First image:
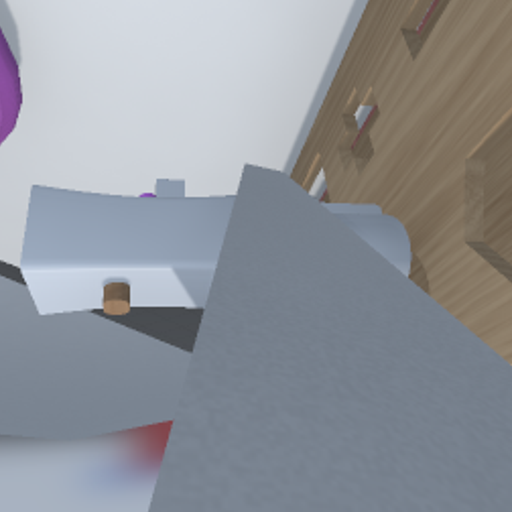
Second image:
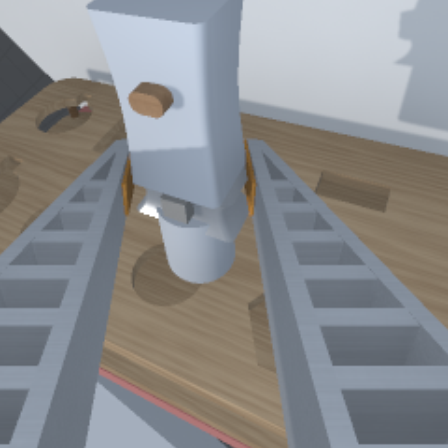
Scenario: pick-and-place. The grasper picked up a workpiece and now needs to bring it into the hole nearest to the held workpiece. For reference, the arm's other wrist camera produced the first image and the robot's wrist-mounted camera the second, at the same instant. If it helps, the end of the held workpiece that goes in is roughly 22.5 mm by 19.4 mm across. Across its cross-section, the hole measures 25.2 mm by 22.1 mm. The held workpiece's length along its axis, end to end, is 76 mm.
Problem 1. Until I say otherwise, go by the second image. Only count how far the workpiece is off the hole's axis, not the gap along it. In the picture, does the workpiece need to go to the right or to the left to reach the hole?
It needs to go to the left.
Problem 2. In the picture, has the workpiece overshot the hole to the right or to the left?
It has overshot to the right.
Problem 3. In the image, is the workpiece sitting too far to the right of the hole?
Yes
